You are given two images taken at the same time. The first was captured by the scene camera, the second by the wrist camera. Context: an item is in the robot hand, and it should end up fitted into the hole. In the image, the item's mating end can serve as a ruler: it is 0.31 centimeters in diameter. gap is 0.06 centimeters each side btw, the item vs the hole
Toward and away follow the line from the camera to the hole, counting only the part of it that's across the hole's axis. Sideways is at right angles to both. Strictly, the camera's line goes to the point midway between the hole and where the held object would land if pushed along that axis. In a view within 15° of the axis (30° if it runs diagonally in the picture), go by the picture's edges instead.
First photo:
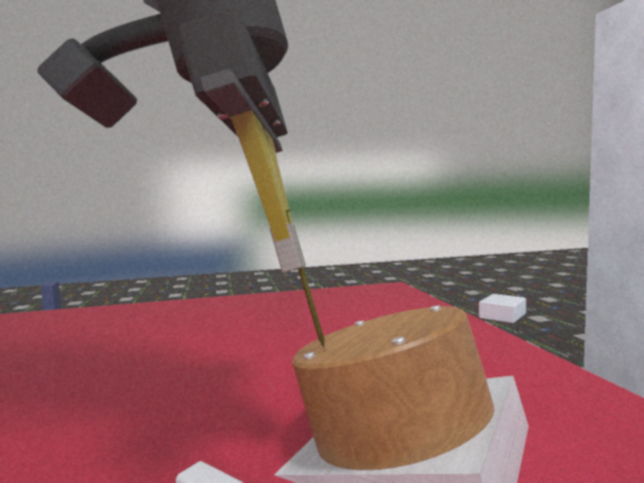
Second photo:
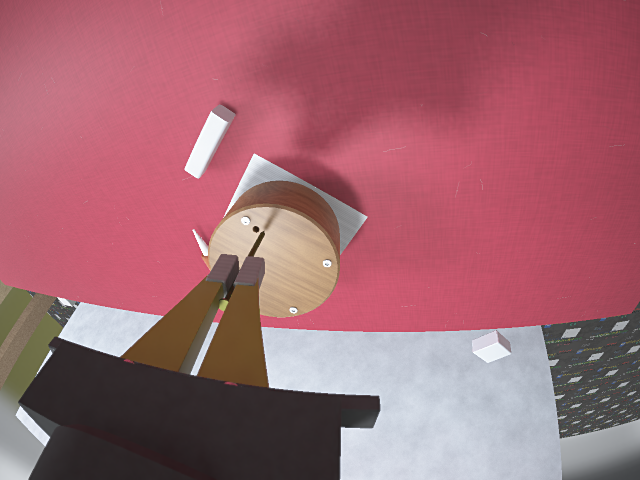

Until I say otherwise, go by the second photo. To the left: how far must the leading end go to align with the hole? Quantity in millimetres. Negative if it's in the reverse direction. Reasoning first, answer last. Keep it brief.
Leading end at (264, 230), hole at (256, 229)
Gap along the axis ≈ 0.2 mm
Pushed straight in, it lands at (264, 230)
Its miss has a component of 8.1 px to the right
Scale that way ≈ 1.62 px/mm
Offset = 8.1 / 1.62 = 5.0 mm
Final answer: 5.0
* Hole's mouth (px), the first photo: (322, 351)
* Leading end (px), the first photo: (324, 348)
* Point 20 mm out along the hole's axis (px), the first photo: (311, 311)
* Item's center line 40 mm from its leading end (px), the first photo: (301, 271)
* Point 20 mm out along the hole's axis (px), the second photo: (247, 245)
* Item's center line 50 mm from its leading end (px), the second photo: (239, 277)
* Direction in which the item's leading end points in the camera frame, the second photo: [0.09, -0.47, 0.88]
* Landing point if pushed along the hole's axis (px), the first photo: (324, 348)
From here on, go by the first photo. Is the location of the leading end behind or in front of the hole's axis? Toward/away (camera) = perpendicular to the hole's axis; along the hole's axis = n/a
Behind
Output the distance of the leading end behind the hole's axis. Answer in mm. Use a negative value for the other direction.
5.1
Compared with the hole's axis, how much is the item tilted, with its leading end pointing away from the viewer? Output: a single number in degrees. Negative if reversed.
2
